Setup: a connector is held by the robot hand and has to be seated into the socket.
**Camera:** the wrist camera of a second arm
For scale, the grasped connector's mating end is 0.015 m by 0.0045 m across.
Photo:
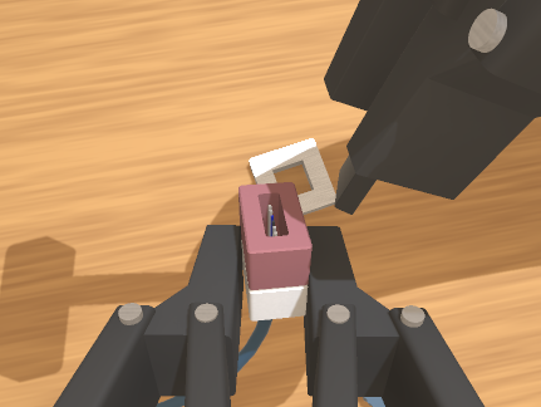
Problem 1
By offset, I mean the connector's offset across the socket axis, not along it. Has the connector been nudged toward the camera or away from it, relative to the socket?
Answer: Away from it
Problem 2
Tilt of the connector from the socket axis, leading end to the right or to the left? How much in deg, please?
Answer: 22 deg left
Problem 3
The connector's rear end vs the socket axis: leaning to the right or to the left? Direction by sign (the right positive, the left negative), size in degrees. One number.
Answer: 22
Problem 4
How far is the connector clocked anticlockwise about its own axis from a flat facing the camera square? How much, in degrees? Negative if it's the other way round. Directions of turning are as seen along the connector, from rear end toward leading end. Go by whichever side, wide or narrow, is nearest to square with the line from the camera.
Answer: 15
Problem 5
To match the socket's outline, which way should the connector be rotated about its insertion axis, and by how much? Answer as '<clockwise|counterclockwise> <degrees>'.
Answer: counterclockwise 18
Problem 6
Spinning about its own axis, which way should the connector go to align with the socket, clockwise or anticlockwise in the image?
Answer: It should go anticlockwise.
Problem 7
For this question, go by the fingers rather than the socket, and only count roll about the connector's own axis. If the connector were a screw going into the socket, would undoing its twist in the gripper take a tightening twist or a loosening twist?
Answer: It would take a loosening twist of 18 degrees.
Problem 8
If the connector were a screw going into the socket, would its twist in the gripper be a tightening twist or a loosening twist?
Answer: It would be a tightening twist of 18 degrees.
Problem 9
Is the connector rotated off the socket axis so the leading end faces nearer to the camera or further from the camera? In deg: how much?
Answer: 1 deg further
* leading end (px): (345, 192)
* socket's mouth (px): (272, 213)
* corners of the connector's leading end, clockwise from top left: (339, 170), (355, 178), (352, 216), (333, 207)
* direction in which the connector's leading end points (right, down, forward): [-0.39, 0.64, 0.66]
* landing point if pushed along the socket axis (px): (342, 209)
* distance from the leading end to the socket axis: 1.6 cm
